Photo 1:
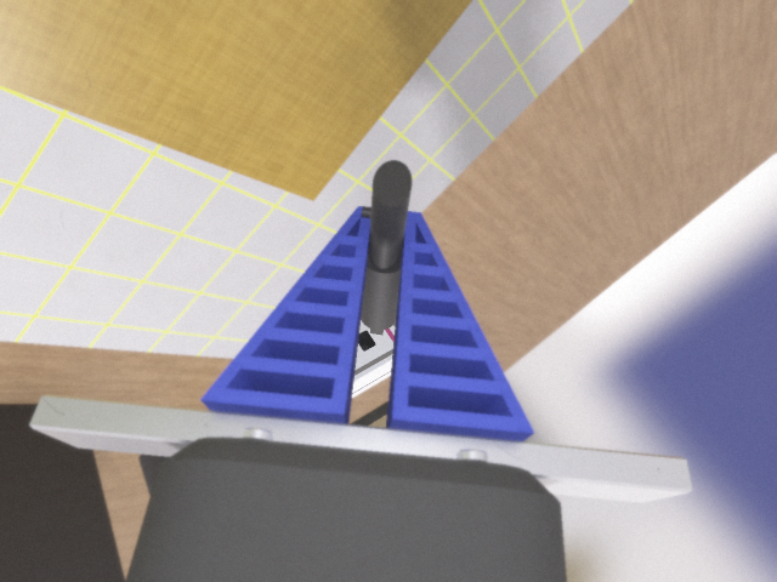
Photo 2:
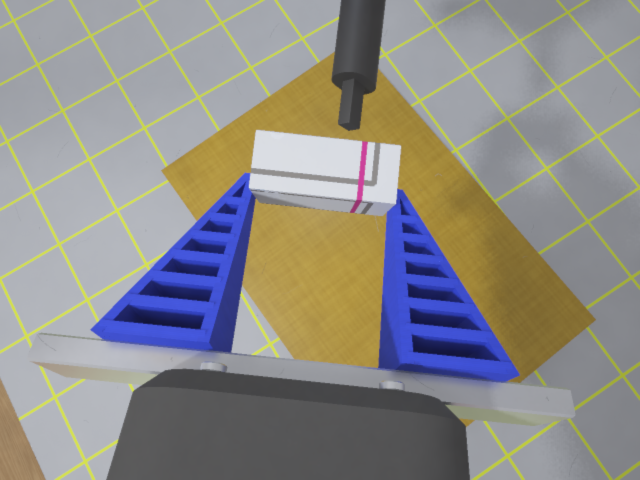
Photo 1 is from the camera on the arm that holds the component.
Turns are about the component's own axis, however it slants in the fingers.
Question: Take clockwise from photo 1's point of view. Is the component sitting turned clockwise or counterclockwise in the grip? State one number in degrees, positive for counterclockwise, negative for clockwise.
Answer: -3
